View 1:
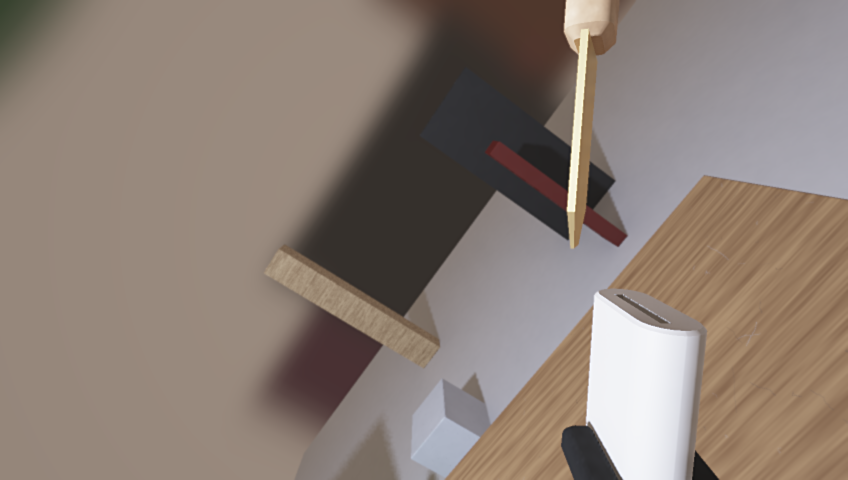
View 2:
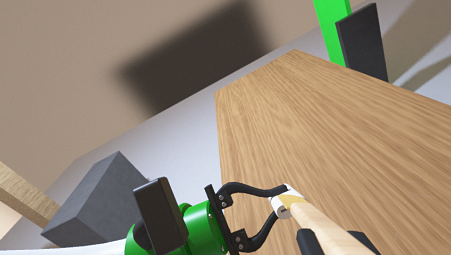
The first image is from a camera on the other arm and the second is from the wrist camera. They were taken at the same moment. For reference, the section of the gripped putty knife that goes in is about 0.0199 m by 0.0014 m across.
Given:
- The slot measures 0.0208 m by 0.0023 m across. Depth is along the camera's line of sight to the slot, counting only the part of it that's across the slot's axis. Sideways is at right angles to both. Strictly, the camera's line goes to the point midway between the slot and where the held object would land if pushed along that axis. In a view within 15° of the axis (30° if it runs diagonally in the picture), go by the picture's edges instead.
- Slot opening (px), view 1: [639, 307]
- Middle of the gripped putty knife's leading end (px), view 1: [574, 246]
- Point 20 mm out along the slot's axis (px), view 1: [646, 218]
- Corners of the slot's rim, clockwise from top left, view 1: [614, 294], [623, 294], [671, 323], [660, 323]
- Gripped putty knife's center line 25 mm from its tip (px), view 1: [583, 131]
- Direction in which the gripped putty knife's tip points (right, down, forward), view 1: [-0.04, 0.99, 0.11]
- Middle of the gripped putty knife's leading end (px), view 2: [286, 194]
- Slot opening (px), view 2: [291, 207]
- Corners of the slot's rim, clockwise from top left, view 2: [280, 210], [300, 201], [301, 203], [281, 212]
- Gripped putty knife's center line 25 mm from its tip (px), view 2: [294, 202]
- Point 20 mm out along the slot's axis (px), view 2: [296, 213]
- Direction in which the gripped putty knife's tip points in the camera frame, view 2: [0.04, 0.10, 0.99]
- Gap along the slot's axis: 13.6 mm
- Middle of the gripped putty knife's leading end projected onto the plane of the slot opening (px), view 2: [284, 191]
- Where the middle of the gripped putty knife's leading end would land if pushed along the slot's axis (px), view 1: [571, 305]

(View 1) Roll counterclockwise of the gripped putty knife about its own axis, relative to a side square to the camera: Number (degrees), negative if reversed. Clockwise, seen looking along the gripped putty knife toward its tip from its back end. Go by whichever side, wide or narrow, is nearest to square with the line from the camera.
-7

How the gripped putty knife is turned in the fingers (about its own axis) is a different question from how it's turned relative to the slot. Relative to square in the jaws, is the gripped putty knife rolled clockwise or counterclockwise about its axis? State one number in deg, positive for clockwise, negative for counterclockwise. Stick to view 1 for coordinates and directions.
0

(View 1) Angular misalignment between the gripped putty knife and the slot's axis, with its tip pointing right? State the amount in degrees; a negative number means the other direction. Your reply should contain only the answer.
-1

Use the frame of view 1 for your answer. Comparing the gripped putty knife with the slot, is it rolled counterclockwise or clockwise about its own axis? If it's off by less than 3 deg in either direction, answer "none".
Clockwise

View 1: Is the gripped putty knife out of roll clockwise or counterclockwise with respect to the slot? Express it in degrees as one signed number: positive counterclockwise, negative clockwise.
-26

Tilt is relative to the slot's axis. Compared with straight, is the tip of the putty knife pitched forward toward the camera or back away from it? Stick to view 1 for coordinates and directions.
The tip is pitched forward toward the camera.

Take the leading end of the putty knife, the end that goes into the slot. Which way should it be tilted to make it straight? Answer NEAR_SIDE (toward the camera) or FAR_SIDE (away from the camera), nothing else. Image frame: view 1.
FAR_SIDE
